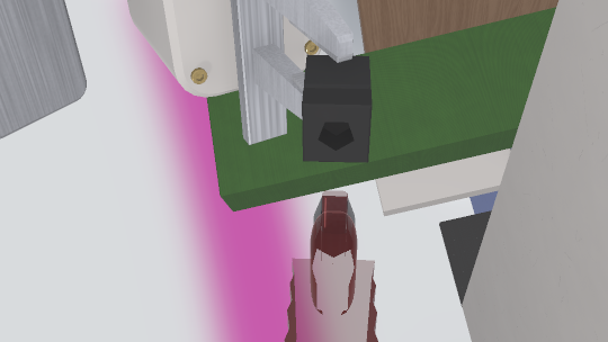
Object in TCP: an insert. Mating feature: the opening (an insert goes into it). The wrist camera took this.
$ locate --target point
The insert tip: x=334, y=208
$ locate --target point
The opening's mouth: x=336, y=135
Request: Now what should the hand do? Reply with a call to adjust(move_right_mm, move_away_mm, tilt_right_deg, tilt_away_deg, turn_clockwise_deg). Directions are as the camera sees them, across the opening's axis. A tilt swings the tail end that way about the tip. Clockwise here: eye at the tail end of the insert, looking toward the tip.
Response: adjust(0.0, 0.0, 0, 0, 0)
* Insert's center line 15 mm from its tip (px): x=333, y=266
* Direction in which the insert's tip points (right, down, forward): [0.02, -0.65, 0.76]
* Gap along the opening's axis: 24.4 mm
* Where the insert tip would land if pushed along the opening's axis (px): x=336, y=135
